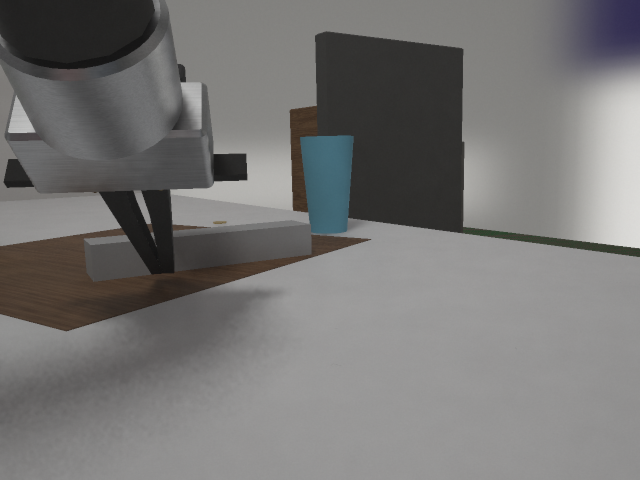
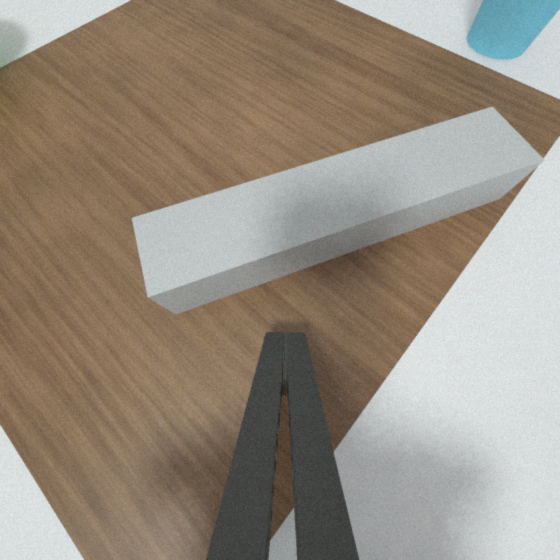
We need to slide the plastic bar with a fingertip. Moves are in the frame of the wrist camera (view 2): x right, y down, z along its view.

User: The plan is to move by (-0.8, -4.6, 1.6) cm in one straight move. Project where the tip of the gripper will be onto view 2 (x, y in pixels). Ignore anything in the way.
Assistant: (268, 237)

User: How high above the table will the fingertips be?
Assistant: 1.3 cm

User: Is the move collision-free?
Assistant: No.
